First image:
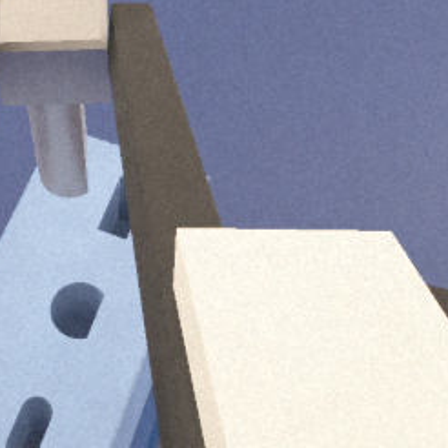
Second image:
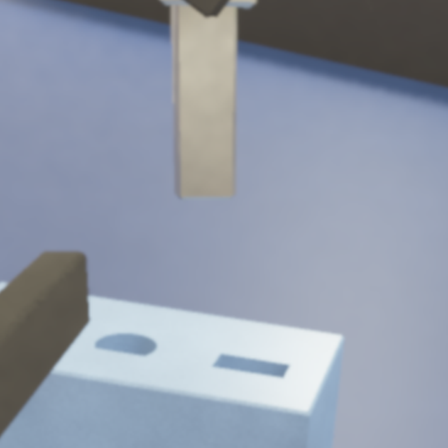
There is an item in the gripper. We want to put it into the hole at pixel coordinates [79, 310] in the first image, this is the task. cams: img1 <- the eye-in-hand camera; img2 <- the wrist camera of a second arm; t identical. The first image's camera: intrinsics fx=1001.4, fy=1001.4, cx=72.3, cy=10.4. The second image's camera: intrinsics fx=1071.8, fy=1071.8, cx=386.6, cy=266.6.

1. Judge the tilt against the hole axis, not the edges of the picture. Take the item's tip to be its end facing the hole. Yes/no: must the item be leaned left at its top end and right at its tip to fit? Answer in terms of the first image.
no

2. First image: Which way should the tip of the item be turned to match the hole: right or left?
Left

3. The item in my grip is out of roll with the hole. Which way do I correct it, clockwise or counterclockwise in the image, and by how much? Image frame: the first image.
Clockwise, by 22°.

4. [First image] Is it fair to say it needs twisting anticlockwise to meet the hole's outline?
No

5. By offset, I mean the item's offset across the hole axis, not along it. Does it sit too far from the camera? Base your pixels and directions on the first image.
Yes.

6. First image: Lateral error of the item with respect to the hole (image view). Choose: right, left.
Left

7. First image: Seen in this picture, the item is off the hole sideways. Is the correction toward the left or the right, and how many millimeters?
Toward the right, 2 mm

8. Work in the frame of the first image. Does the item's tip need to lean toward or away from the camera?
It needs to lean toward the camera.

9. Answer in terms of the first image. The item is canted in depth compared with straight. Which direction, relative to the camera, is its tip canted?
Away from the camera

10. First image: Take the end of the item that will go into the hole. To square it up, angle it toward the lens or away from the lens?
Toward the lens
